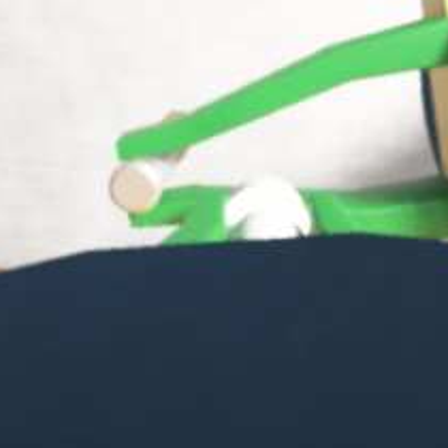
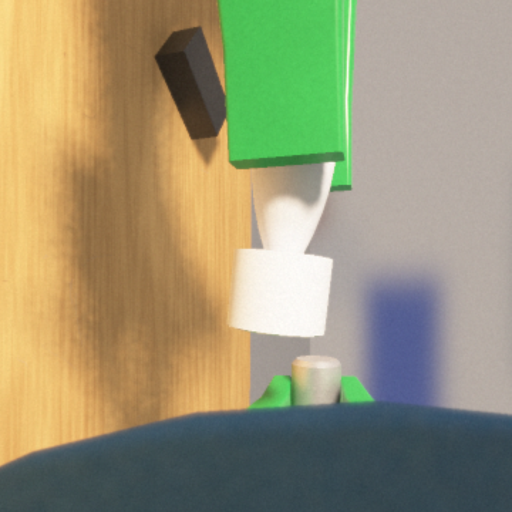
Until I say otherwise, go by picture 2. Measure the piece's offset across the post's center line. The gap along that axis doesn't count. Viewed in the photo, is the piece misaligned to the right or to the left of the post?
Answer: Left
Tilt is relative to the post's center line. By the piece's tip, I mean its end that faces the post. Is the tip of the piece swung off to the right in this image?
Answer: No.
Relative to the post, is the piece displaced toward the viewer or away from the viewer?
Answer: Toward the viewer
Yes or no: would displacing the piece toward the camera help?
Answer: No
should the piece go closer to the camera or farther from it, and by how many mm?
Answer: farther from the camera, 33.5 mm
